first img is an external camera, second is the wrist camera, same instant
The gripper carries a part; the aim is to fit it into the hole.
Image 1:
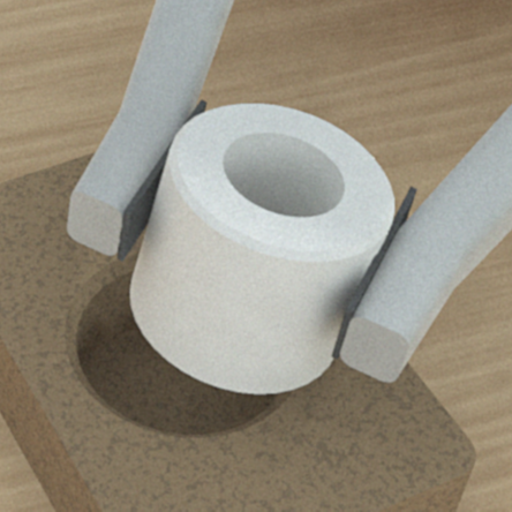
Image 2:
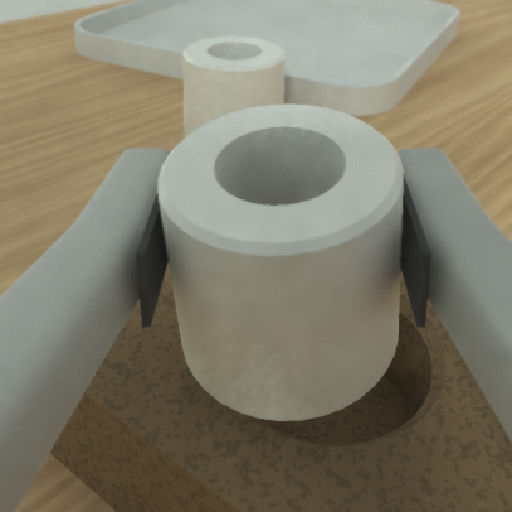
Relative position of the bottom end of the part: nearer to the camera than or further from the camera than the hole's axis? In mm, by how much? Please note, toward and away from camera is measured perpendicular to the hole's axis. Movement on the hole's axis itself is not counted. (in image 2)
4.2 mm nearer
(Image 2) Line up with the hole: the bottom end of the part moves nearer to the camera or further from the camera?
Further
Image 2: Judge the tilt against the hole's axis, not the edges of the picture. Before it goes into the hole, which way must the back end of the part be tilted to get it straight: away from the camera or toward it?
The back end must be tilted 7° away from the camera.
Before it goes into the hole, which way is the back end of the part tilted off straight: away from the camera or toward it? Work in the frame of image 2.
The back end is tilted 7° toward the camera.
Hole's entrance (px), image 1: (183, 338)
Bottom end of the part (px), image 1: (234, 310)
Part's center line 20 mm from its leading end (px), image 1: (265, 223)
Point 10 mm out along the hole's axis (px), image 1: (189, 300)
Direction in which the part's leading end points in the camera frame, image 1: [-0.15, 0.76, 0.63]
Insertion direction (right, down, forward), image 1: [-0.02, 0.73, 0.68]
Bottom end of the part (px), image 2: (289, 319)
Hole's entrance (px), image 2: (327, 342)
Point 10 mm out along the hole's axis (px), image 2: (330, 293)
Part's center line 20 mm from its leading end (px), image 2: (283, 221)
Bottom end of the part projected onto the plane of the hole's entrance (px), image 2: (287, 357)
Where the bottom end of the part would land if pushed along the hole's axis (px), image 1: (229, 339)
